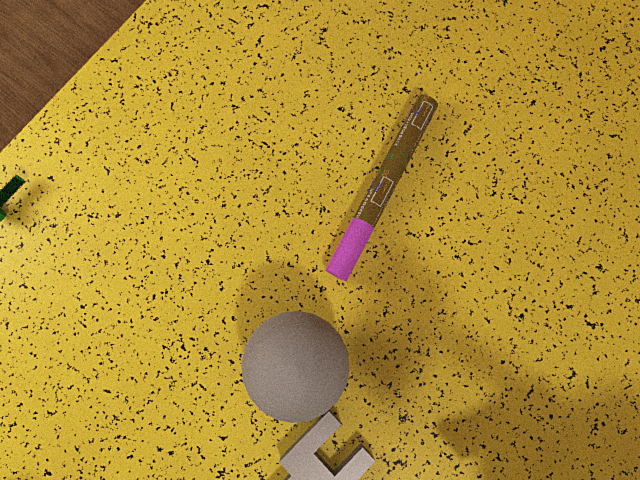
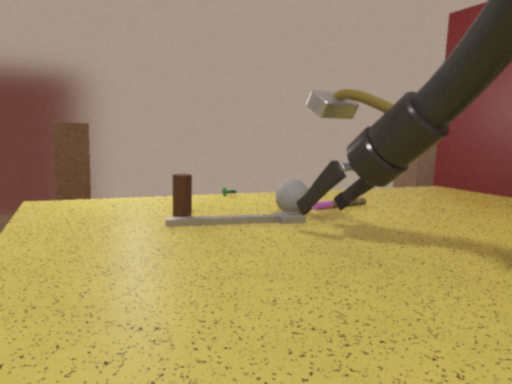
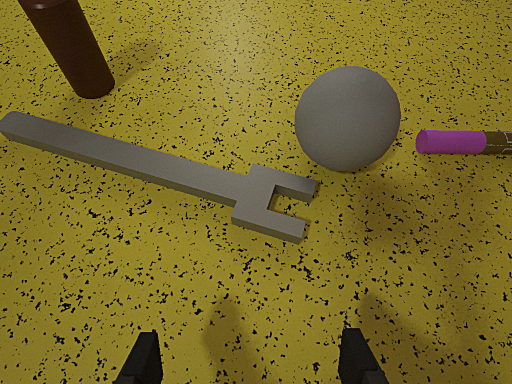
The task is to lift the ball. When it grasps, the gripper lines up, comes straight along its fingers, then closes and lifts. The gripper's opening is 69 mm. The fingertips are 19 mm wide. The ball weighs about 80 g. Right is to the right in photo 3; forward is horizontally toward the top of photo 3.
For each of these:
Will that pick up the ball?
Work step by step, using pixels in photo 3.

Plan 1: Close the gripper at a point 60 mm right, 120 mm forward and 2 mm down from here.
Open fingertips: [295, 124] and [410, 124]
Their height above the table: 39 mm
Way in: clear.
The fingers overlap it by 20 mm from their tips.
Width at the pads: 57 mm
Once gripped, the pads press on it about 25° from head-on.
Weight: about 80 g
Center of mass: [345, 120]
The pads can hold that.
Answer: Yes.
